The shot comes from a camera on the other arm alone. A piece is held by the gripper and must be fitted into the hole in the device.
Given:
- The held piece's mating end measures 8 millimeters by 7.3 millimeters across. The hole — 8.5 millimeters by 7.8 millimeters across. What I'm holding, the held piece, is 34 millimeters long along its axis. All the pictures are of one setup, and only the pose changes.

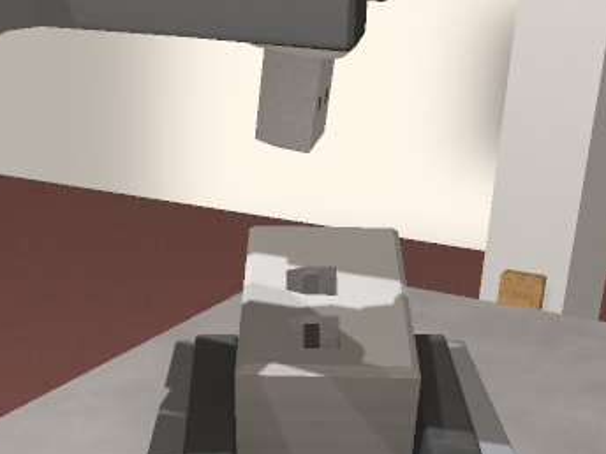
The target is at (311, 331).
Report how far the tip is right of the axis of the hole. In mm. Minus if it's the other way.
-4

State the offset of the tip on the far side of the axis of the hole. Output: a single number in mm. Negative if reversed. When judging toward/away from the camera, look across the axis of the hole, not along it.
+1
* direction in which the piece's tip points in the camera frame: [-0.10, 0.83, 0.55]

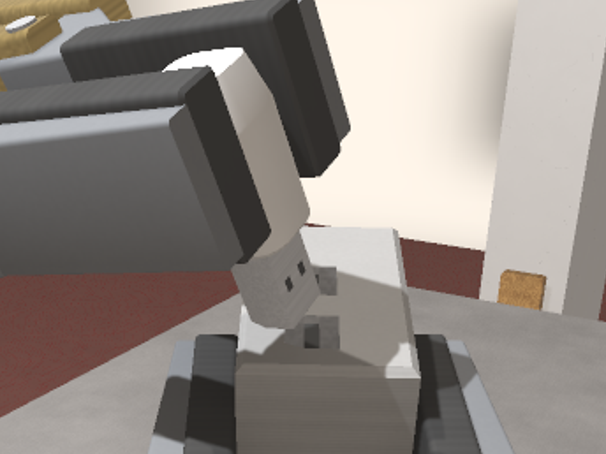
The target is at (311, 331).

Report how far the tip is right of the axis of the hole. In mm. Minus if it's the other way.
-4

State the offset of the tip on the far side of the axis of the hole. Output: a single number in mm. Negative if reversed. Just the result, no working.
-6
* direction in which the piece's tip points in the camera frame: [0.31, 0.77, 0.55]

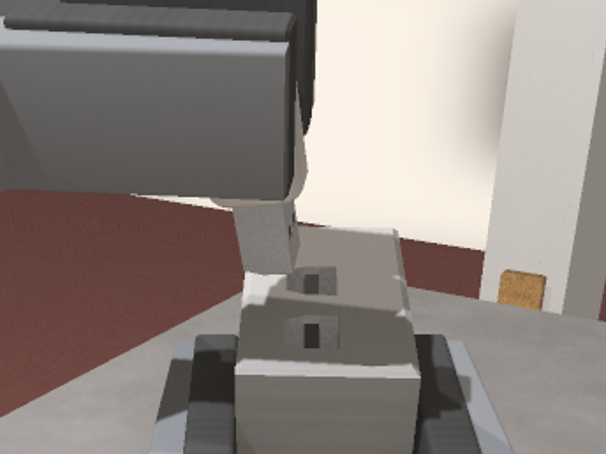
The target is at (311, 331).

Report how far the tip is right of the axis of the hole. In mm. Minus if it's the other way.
-6

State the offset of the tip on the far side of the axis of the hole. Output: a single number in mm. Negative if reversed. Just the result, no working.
+8
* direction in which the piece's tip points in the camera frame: [0.15, 0.78, 0.61]

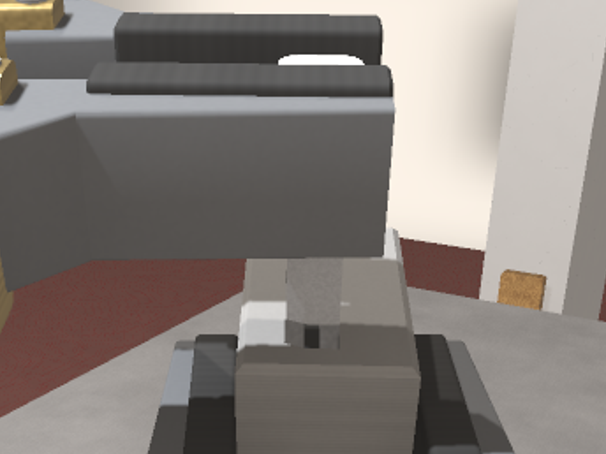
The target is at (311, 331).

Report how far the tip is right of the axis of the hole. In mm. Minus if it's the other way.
0

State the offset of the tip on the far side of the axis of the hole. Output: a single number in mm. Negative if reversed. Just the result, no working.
0
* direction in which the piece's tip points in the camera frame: [0.00, 0.81, 0.59]

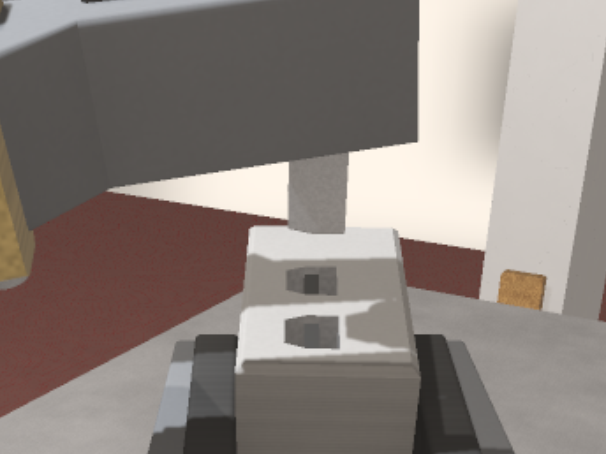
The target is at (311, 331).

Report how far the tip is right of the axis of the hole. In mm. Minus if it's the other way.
0

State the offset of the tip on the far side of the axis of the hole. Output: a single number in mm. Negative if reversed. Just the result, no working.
0
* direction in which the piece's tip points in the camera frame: [0.00, 0.81, 0.58]
